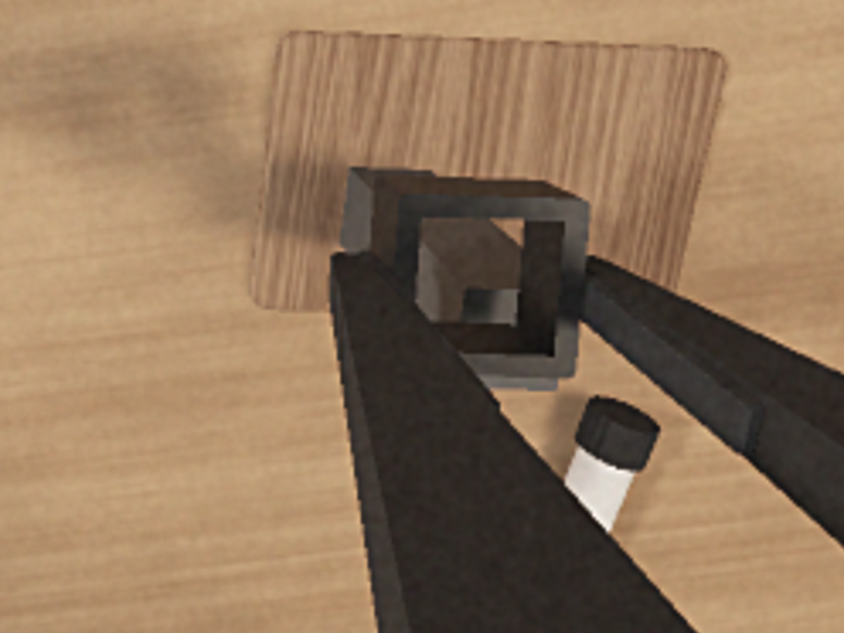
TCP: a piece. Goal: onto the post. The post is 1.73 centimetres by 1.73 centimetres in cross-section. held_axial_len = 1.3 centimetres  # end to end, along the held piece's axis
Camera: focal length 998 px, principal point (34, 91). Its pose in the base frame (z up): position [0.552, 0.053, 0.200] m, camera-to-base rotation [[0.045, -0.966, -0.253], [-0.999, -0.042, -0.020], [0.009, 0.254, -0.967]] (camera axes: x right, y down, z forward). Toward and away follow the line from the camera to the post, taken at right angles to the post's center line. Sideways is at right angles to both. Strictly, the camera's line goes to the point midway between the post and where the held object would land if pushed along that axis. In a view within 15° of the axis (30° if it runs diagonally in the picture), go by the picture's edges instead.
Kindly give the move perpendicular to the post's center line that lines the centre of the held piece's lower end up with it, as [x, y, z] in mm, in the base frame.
[-14.8, -12.9, 0.0]
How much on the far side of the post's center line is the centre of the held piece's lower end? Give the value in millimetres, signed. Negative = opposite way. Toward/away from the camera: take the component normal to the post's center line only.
-19.5
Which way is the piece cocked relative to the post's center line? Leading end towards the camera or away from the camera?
away
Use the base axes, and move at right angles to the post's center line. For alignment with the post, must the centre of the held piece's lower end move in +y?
no
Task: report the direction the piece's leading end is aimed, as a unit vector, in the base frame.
[-0.13, -0.08, -0.99]
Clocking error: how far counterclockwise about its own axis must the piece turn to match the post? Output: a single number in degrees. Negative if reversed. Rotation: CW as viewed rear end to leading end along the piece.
-2
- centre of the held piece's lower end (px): (455, 260)
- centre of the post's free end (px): (511, 340)
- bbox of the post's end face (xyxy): [448, 287, 576, 391]
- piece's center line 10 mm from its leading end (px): (480, 281)
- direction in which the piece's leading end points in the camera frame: [0.06, -0.12, 0.99]
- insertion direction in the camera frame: [-0.01, -0.25, 0.97]
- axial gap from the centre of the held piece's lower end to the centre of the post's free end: 3.9 mm
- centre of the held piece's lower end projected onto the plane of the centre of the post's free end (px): (444, 249)
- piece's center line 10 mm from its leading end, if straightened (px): (485, 290)
